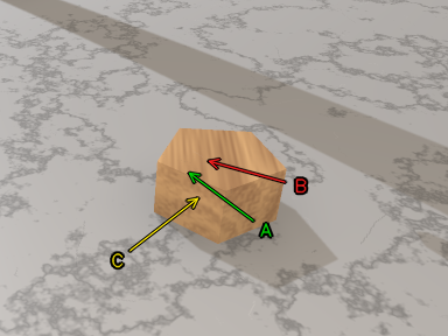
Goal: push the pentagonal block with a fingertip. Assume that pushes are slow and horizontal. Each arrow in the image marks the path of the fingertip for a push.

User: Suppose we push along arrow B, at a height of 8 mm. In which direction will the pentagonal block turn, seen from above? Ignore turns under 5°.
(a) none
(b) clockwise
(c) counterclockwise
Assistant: c
